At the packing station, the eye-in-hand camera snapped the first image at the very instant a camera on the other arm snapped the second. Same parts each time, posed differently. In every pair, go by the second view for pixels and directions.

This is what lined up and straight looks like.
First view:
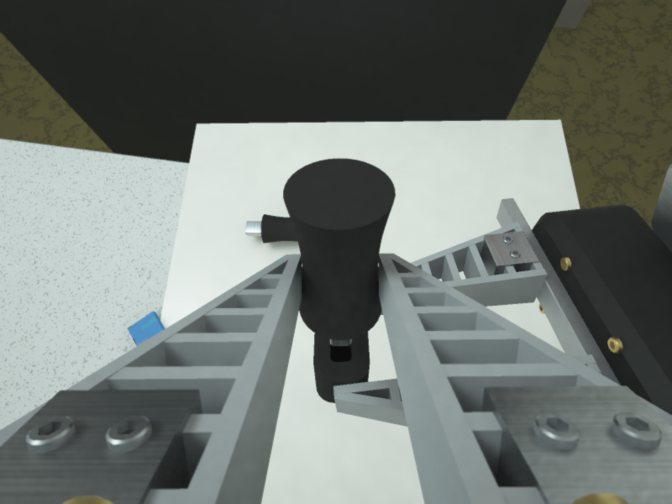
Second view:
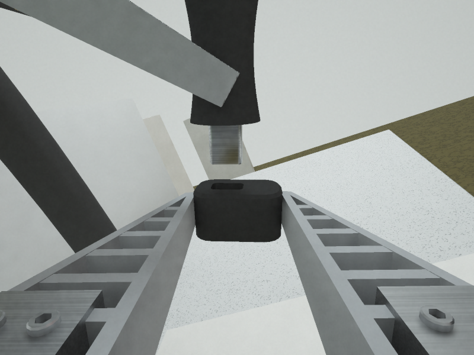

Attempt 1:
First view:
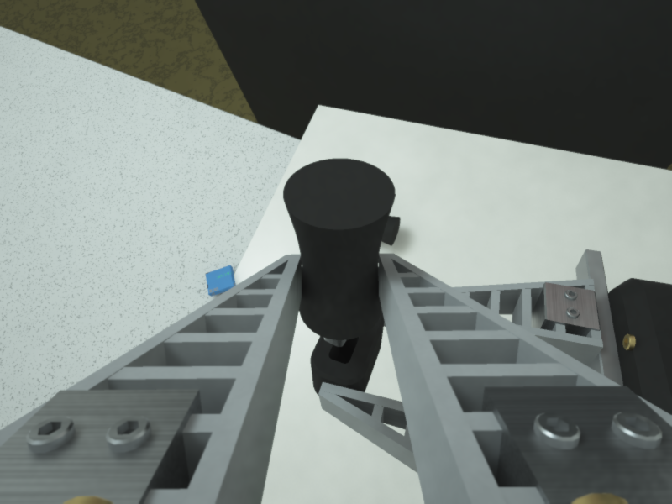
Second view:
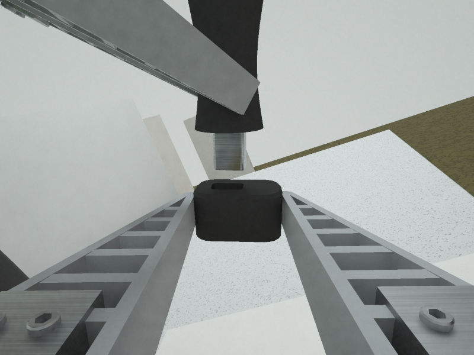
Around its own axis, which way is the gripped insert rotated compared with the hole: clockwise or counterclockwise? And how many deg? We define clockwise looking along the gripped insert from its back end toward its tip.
8 deg clockwise

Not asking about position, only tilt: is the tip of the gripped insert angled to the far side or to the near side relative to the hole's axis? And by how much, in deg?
0 deg
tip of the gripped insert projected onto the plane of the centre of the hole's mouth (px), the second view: (230, 184)

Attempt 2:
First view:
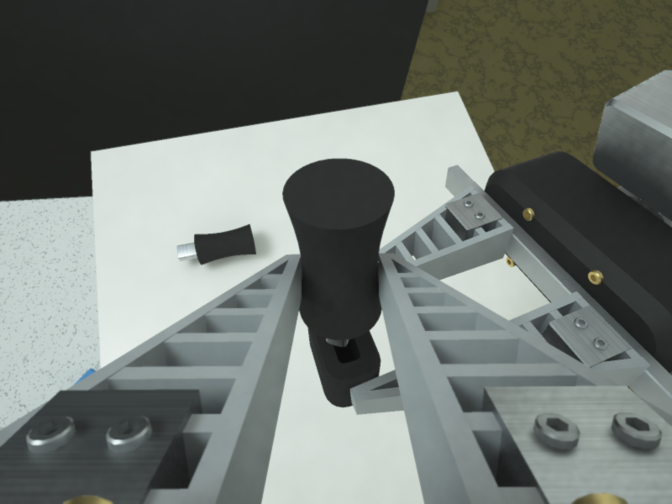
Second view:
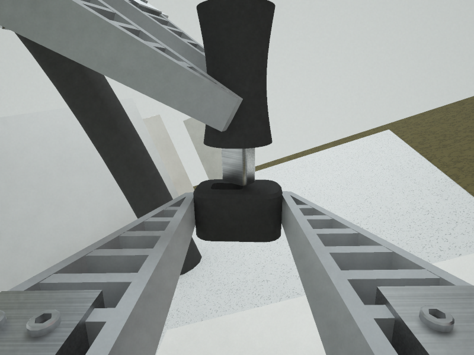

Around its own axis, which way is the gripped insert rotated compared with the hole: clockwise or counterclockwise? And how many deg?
35 deg clockwise

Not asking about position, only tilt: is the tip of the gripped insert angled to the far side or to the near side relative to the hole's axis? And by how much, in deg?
0 deg
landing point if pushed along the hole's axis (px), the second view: (238, 186)

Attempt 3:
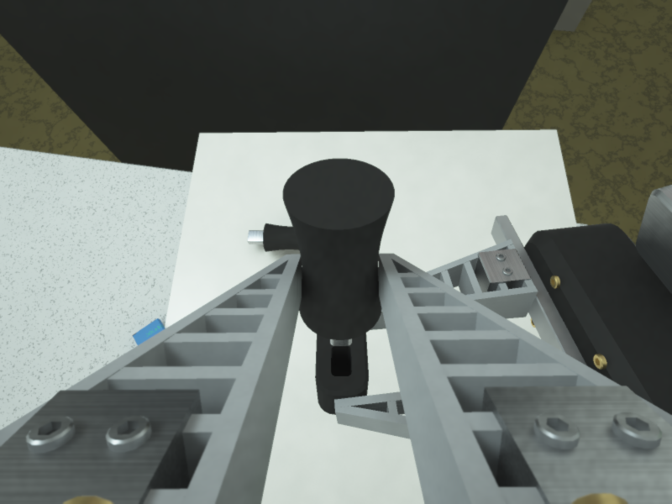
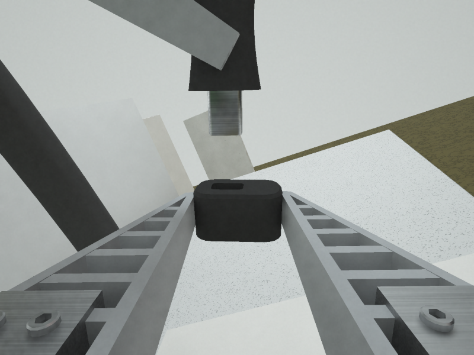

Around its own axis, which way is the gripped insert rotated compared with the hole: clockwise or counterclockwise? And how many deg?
0 deg

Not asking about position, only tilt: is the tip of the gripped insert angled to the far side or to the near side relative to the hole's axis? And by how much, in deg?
0 deg
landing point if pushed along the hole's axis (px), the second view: (227, 186)

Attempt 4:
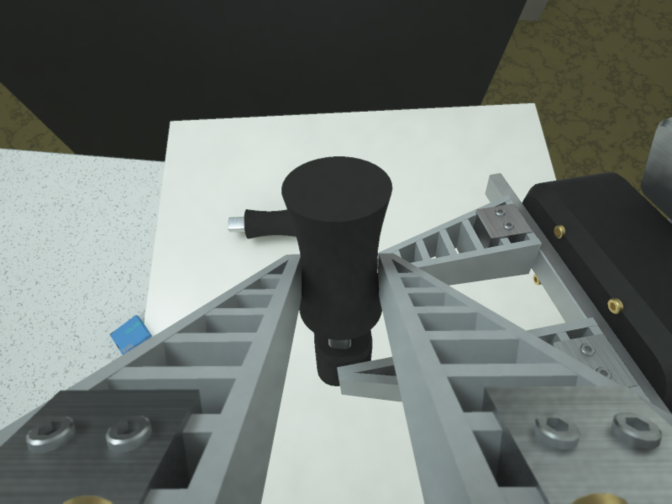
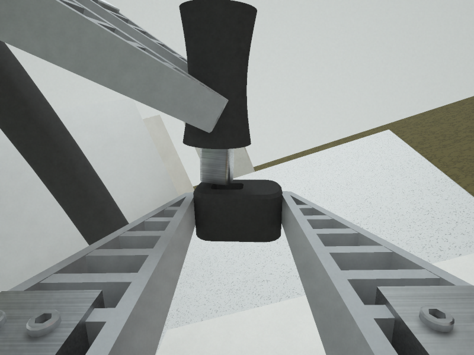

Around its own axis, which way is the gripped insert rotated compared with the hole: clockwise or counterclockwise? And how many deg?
13 deg clockwise

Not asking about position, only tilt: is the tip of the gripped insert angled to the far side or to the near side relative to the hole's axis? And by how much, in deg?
0 deg
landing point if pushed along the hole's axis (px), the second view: (217, 185)

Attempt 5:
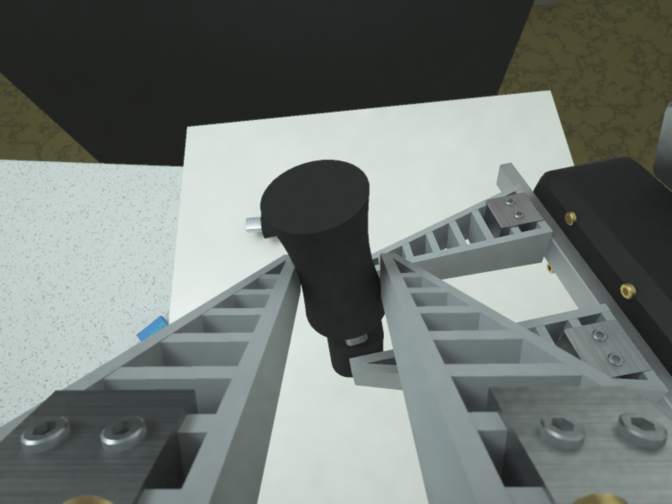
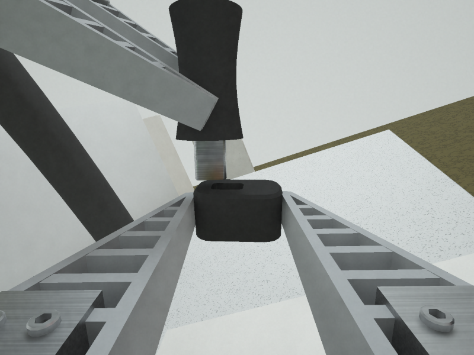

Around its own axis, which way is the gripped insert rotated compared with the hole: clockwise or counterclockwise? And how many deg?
9 deg counterclockwise

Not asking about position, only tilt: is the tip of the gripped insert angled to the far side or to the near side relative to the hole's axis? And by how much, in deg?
6 deg to the near side
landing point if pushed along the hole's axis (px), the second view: (211, 185)
